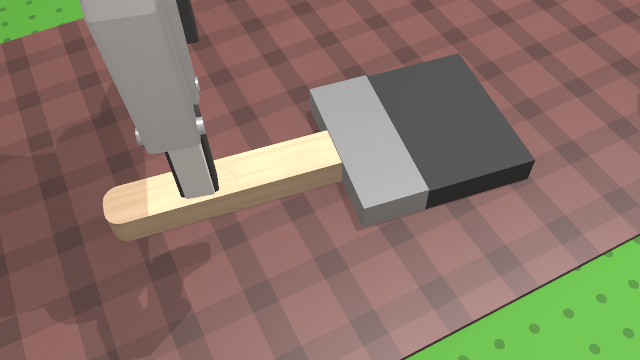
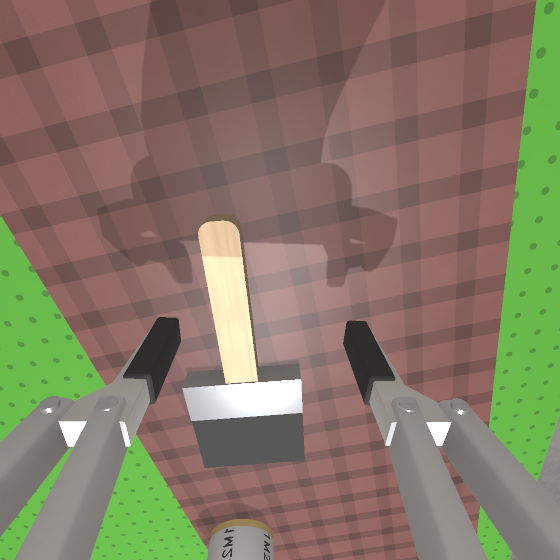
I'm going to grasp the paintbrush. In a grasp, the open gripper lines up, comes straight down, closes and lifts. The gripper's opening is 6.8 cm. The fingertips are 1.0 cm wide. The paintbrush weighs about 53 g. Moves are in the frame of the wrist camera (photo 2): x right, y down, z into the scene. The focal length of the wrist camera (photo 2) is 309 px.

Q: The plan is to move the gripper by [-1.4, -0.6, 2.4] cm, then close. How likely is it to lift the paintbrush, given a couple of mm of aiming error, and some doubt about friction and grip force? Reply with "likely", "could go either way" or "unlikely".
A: could go either way

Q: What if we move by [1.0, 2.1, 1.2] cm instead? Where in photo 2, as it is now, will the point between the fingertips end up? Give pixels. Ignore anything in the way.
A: [287, 373]

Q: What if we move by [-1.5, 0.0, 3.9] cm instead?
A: [240, 320]
